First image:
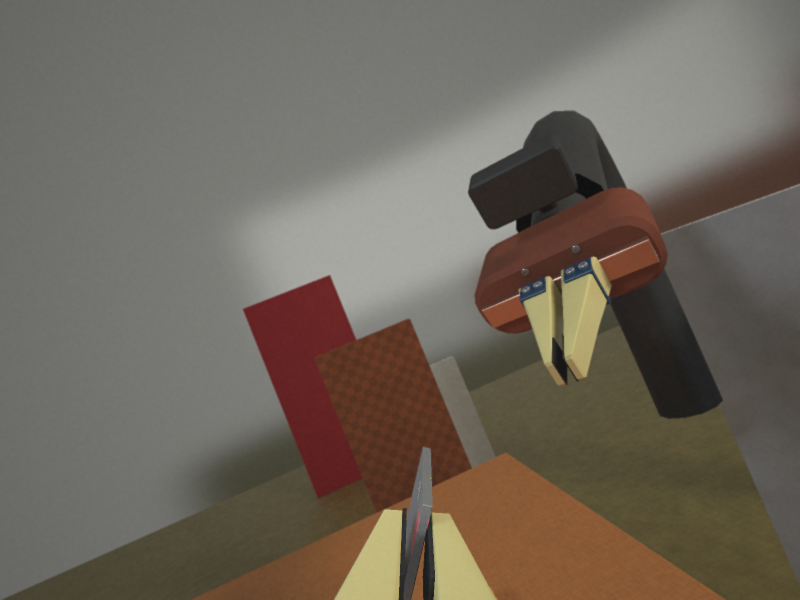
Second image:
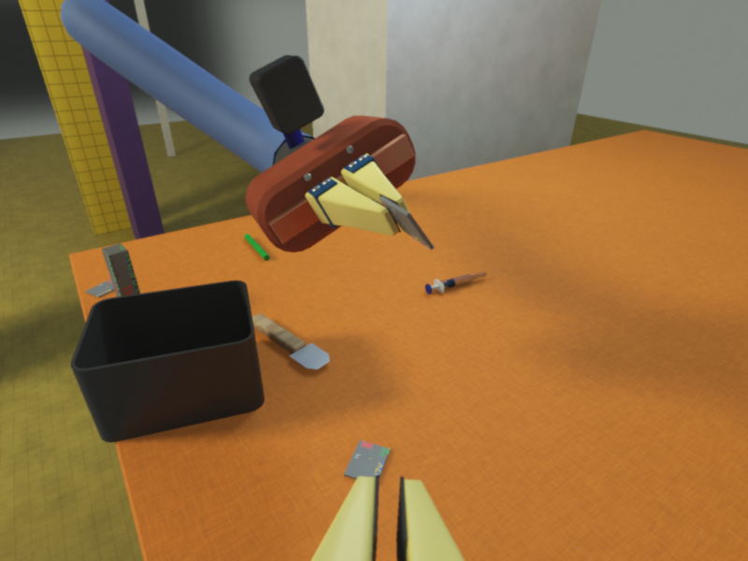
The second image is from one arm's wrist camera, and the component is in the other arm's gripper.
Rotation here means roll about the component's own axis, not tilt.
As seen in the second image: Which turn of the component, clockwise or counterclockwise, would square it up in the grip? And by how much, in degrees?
Clockwise, 9 degrees
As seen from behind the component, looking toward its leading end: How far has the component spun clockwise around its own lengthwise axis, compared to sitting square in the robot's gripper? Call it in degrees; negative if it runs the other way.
9
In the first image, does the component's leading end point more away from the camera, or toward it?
Away
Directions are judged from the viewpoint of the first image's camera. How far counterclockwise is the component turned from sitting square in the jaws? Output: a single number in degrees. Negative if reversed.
-9
